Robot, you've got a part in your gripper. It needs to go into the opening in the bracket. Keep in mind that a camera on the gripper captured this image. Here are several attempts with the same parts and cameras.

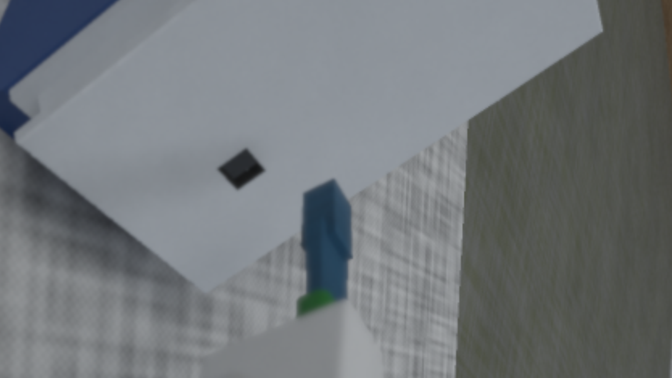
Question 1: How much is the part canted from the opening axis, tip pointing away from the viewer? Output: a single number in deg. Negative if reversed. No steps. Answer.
13
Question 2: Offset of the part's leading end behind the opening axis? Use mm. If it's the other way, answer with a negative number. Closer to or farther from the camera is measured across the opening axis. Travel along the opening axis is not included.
-1
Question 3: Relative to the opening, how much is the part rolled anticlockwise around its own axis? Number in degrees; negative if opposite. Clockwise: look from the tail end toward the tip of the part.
-2
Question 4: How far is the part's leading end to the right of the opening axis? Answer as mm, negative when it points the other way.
11
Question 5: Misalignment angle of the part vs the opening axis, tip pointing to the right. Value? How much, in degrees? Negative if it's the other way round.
15

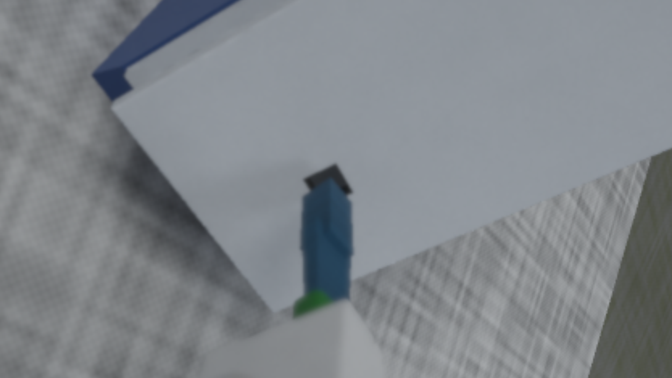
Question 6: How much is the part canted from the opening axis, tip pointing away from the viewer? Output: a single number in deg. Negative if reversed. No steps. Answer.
0
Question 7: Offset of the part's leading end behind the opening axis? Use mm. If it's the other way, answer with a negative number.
-2
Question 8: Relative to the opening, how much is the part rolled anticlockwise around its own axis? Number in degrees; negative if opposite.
9
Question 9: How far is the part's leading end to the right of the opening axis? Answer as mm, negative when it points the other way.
0
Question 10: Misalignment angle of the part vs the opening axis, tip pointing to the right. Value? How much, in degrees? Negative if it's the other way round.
0

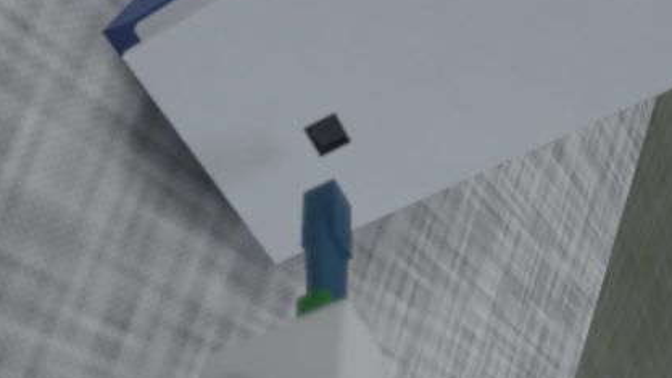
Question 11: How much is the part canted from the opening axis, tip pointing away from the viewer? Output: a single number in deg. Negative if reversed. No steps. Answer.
0
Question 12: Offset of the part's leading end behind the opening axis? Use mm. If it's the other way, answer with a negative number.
0
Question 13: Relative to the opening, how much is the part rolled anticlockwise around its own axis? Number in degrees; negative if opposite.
0
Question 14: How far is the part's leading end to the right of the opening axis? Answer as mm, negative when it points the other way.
0
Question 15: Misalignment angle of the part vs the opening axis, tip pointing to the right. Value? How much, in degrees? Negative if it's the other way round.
0

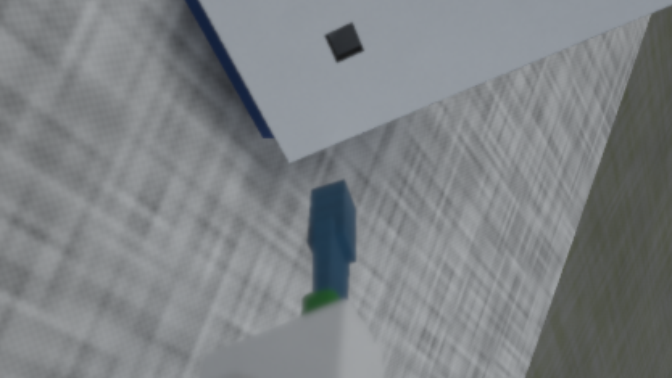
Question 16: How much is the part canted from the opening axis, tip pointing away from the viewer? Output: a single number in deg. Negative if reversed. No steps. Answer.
0
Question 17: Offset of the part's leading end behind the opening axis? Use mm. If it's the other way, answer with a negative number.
1
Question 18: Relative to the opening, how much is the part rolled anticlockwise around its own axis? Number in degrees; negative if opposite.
-5
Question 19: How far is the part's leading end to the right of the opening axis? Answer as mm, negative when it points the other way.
-2
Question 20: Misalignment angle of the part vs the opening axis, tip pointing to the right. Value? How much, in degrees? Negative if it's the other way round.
1

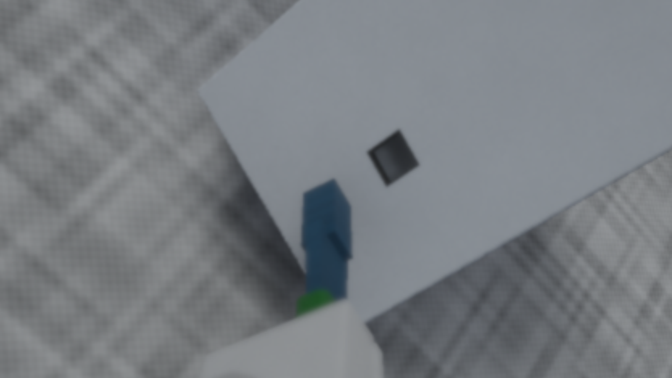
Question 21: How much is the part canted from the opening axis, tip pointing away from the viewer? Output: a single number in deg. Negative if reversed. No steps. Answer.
15
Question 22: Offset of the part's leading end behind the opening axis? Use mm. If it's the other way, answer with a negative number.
10
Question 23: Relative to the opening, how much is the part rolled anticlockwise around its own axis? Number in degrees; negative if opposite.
-10
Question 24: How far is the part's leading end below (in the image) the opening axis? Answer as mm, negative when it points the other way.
4
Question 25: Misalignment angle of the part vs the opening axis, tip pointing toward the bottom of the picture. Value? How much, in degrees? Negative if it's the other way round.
-31

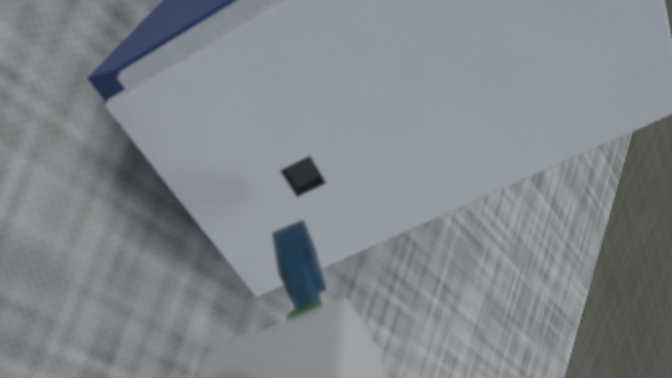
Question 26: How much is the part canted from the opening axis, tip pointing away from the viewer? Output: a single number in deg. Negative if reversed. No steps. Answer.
8
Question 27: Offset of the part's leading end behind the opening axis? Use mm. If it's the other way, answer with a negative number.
0
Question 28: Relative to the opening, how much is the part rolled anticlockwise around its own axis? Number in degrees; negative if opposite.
-9
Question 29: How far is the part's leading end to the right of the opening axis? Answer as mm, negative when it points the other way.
-1
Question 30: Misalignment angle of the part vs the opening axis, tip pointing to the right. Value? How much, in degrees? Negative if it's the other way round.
-7

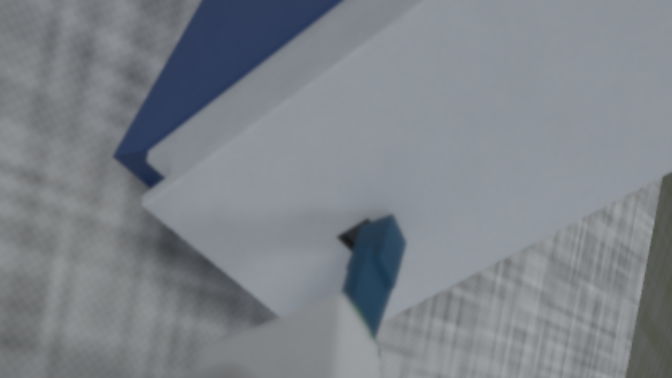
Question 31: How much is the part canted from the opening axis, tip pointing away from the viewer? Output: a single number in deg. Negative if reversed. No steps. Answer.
15
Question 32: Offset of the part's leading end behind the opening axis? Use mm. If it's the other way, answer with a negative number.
-2
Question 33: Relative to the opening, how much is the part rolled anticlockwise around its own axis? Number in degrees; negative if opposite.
-8
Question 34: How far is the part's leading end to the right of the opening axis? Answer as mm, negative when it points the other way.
4
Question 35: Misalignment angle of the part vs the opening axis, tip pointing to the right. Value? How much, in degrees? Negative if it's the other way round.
14
